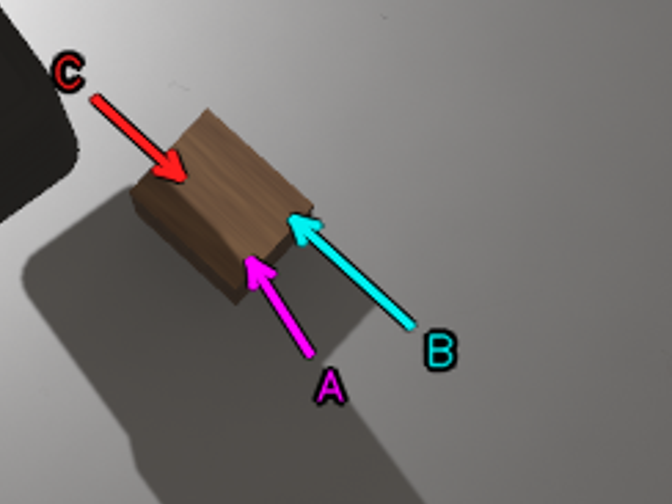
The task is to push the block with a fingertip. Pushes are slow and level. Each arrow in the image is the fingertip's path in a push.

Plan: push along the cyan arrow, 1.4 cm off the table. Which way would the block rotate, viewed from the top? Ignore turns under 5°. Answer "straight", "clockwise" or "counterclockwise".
counterclockwise
